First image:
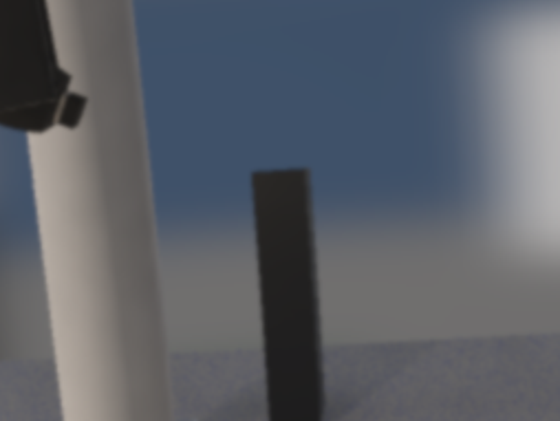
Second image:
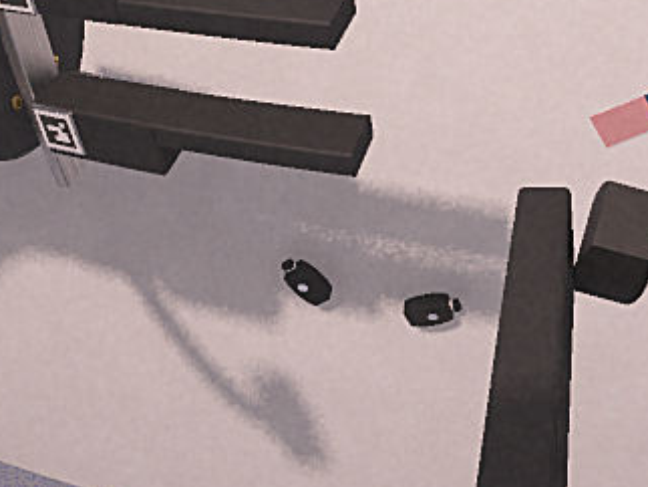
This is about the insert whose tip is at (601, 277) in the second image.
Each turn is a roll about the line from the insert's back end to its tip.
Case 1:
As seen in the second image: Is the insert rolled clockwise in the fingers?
Yes

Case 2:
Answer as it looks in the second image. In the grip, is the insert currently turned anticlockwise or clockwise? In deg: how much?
15 degrees clockwise

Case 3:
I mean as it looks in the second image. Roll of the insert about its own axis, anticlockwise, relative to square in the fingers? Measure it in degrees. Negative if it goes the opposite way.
-15
